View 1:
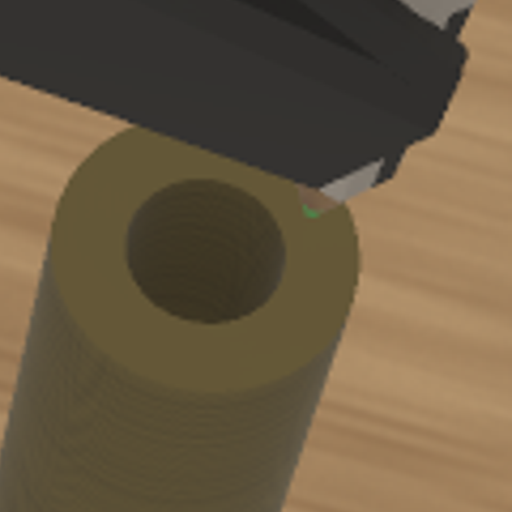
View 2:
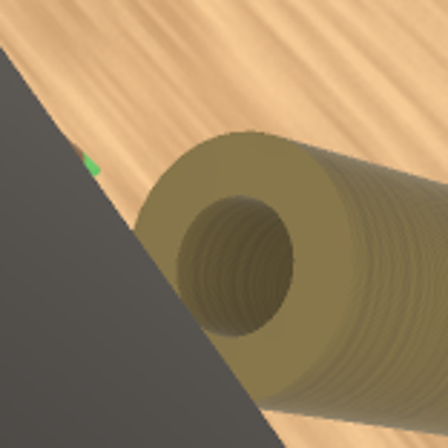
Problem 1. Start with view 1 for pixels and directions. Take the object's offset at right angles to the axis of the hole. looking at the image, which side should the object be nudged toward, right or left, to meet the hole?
left
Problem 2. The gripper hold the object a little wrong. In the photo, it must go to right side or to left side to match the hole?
Left side
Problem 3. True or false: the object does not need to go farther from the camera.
False
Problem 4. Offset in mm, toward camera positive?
2 mm
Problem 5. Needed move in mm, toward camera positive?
-2 mm
